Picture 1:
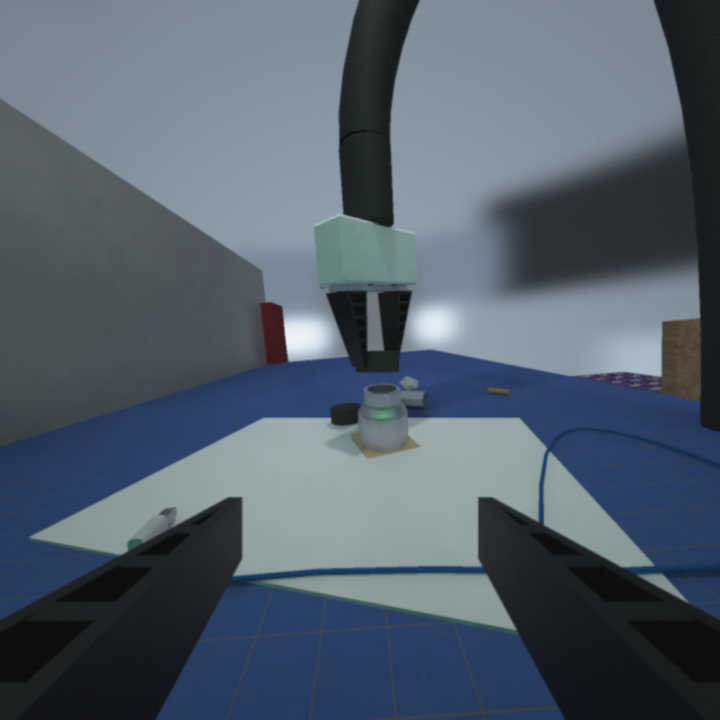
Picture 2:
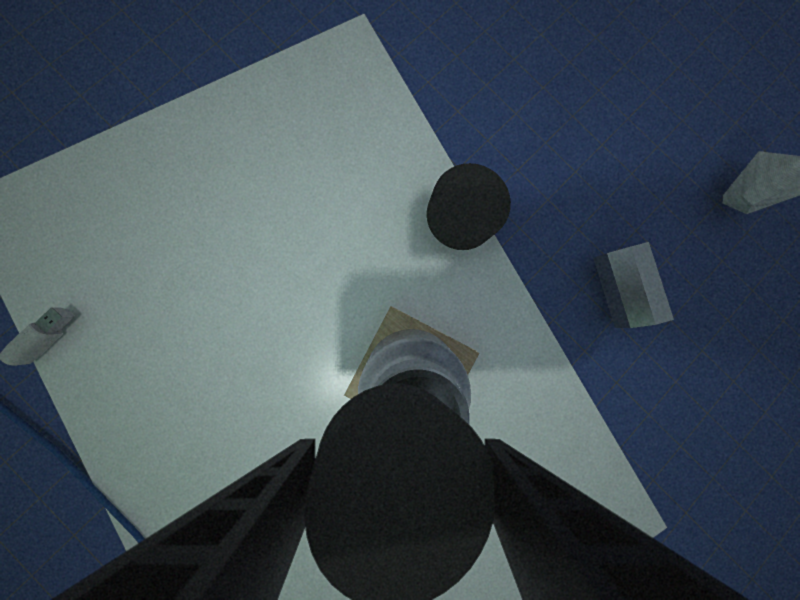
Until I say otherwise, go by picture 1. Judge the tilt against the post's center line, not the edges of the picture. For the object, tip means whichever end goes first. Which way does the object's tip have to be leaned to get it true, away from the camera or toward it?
Away
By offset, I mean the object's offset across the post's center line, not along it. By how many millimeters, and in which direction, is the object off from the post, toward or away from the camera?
9 mm toward the camera
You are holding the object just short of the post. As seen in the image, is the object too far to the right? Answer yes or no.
No
